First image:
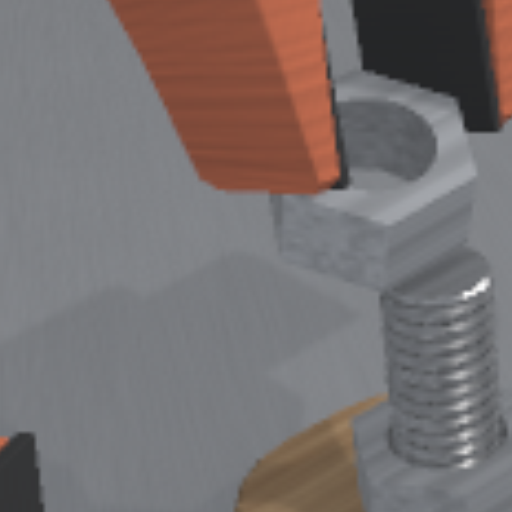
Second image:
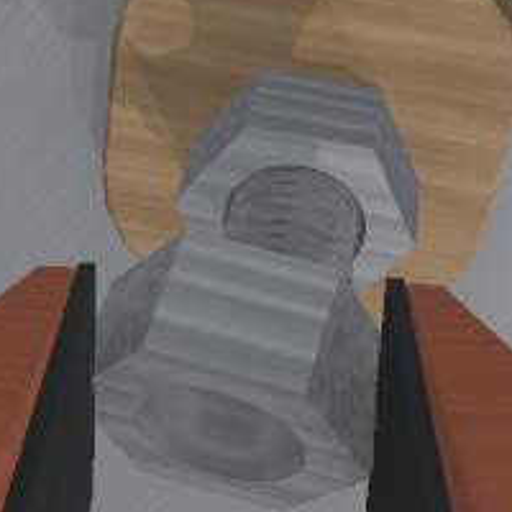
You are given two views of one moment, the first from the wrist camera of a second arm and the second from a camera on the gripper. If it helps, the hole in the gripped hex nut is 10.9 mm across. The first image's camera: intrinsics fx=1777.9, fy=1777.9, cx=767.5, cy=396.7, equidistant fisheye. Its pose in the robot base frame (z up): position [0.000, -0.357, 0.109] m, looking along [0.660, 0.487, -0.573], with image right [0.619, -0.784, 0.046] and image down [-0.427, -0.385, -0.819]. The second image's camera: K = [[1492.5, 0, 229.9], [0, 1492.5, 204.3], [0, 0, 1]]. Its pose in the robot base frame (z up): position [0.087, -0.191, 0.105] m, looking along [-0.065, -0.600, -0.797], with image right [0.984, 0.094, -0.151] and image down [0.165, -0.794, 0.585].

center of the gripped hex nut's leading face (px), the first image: (365, 214)
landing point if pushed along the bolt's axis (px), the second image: (261, 285)
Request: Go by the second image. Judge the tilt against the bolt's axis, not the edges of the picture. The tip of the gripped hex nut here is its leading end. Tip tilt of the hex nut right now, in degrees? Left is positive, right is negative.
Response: -5.4°
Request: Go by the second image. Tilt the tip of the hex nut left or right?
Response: Left
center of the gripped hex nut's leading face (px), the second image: (255, 316)
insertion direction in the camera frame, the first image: [-0.05, 0.82, 0.57]
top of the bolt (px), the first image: (435, 270)
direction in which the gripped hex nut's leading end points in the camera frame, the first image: [-0.22, 0.61, 0.76]
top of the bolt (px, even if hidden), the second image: (264, 375)
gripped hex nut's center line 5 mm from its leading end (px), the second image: (233, 385)
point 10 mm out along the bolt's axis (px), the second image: (242, 485)
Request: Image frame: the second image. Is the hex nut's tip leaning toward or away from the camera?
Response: It's leaning toward the camera.
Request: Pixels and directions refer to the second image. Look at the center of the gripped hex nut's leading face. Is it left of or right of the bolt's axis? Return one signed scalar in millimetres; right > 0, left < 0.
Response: -1
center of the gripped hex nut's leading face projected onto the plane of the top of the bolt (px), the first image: (368, 244)
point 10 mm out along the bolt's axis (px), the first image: (429, 165)
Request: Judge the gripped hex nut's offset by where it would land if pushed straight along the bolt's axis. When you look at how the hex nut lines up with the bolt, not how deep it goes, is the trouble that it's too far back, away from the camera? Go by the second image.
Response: No
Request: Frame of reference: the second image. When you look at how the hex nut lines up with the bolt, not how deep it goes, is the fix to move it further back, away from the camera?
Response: Yes
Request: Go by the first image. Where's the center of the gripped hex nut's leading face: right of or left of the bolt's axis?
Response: left
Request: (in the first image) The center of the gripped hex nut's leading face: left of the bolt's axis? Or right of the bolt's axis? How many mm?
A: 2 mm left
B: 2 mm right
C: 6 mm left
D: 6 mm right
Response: C
